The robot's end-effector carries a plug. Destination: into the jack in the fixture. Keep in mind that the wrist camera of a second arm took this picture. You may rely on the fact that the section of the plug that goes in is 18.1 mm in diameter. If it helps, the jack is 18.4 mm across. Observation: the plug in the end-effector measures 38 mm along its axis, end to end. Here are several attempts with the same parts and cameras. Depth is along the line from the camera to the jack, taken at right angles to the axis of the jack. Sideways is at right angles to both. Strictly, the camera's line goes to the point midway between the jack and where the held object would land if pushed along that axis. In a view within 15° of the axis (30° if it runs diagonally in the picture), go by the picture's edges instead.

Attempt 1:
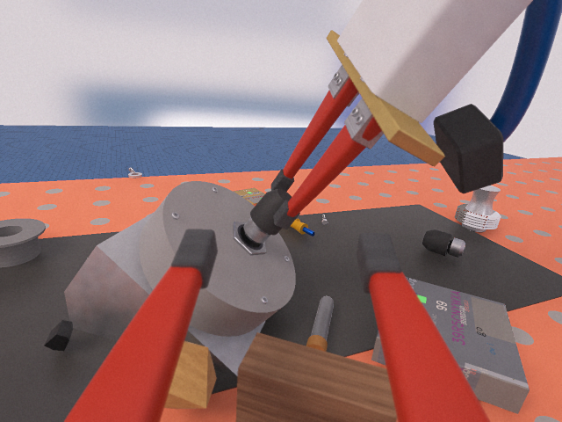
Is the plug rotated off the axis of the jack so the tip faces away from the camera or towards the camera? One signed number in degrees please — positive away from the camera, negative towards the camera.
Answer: -3
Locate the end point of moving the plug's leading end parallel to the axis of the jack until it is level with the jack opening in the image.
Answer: [249, 238]
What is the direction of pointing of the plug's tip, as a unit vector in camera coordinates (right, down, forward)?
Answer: [-0.62, 0.69, 0.38]

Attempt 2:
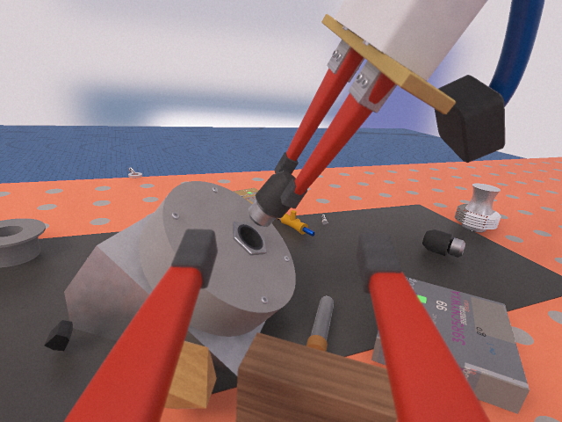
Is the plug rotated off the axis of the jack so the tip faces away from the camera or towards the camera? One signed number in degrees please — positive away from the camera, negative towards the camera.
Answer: -5
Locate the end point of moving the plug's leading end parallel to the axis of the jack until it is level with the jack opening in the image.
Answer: [244, 231]
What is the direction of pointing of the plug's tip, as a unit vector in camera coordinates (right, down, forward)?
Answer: [-0.63, 0.69, 0.35]

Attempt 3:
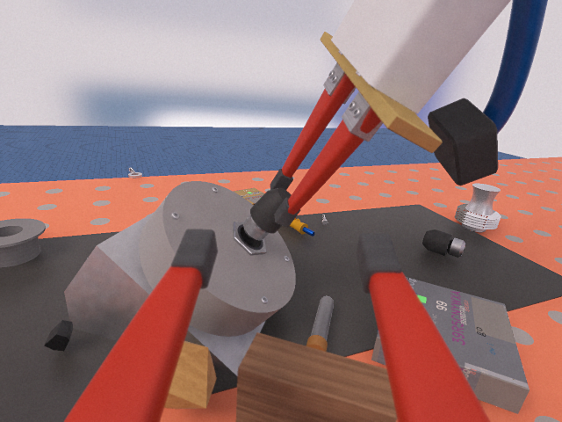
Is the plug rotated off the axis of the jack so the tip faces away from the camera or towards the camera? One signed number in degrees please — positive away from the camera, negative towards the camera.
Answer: -1
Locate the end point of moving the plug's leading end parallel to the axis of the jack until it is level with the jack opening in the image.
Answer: [248, 234]
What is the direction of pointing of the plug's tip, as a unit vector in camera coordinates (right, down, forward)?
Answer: [-0.64, 0.64, 0.42]

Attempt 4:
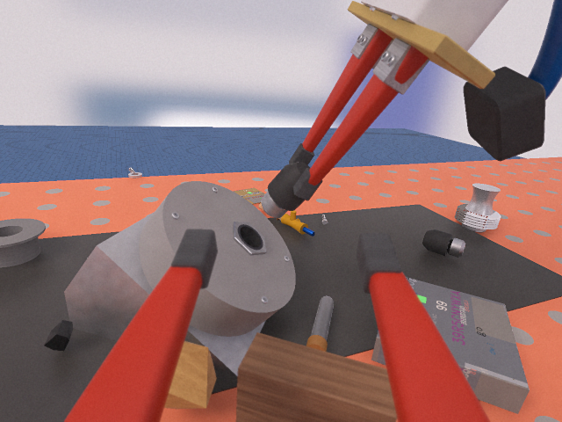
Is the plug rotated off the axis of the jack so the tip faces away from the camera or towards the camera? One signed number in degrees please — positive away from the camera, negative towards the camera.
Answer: +7
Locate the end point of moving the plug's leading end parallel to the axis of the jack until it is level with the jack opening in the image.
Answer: [245, 234]
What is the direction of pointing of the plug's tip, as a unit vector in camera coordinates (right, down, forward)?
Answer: [-0.59, 0.59, 0.55]

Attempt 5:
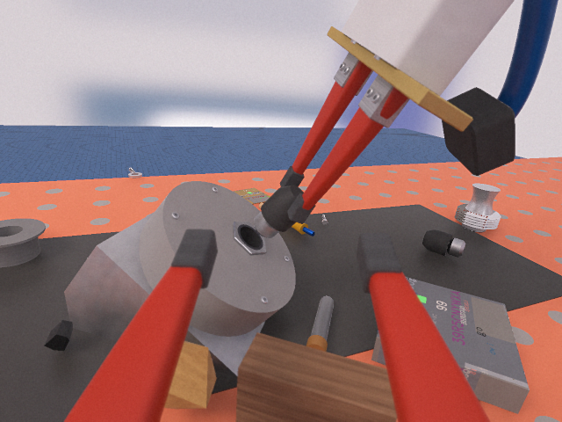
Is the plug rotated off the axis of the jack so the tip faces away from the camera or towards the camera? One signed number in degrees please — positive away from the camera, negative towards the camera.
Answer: +2
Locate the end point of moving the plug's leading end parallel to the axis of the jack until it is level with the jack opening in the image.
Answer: [250, 240]
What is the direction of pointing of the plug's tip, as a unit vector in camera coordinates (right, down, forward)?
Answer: [-0.65, 0.60, 0.47]

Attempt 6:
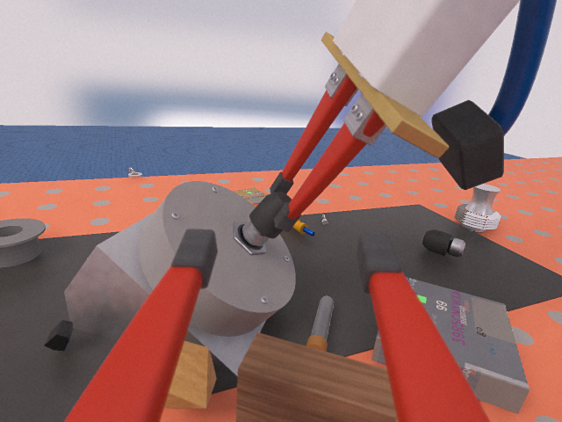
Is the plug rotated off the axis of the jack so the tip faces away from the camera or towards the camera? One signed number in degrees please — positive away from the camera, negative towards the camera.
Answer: -3
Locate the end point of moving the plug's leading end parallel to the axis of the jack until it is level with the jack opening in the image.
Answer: [247, 241]
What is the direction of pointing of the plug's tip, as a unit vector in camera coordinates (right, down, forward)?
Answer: [-0.64, 0.67, 0.38]

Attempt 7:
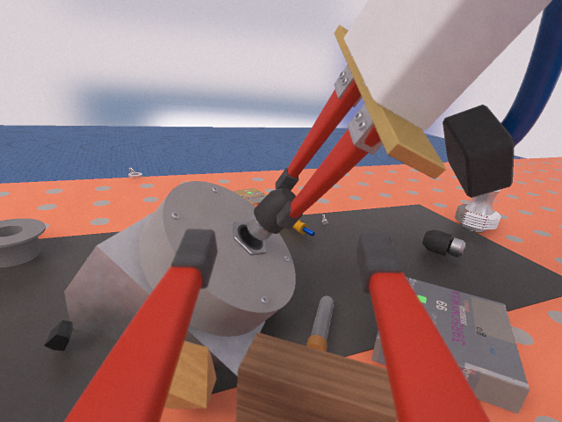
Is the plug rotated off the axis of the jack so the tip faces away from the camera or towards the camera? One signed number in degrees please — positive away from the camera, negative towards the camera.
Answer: 0
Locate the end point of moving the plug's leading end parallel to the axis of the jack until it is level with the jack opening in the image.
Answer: [250, 236]
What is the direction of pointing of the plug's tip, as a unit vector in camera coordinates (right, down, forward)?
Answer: [-0.64, 0.63, 0.44]
